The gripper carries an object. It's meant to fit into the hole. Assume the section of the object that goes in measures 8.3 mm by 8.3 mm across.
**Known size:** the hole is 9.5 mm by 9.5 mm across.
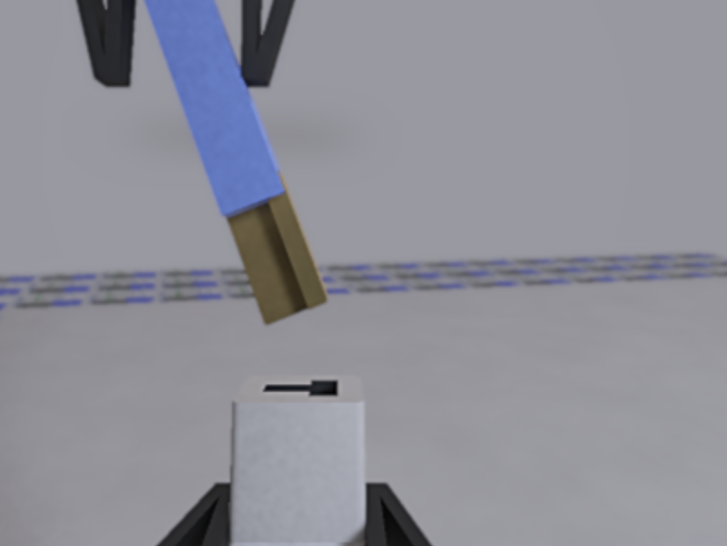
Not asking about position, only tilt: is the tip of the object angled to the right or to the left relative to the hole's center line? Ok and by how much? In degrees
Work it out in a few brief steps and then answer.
Tip at [297, 312]
30 mm back along its center line: [217, 94]
If it were straight, that would be at [300, 78]
The difference has a component of 83.2 px to the left
At about 7.62 px/mm, that's 83.2 / 7.62 = 10.9 mm
Its tail end leans asin(10.9 / 30) = 21° that way, so its tip points to the right
=> 21° right
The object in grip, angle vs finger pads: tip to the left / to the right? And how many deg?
21° right
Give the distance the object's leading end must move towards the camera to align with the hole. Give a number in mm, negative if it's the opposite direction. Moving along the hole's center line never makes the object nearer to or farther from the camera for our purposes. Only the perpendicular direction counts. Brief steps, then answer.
Tip at [297, 312], hole at [301, 387]
Gap along the axis ≈ 9.8 mm
Pushed straight in, it lands at [297, 395]
Its miss has a component of 7.6 px nearer to the camera
Scale that way ≈ 1.79 px/mm
Offset = 7.6 / 1.79 = 4.2 mm
=> -4.2
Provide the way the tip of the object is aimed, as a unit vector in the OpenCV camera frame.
[0.37, 0.92, -0.16]
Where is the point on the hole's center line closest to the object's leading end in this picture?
[301, 309]
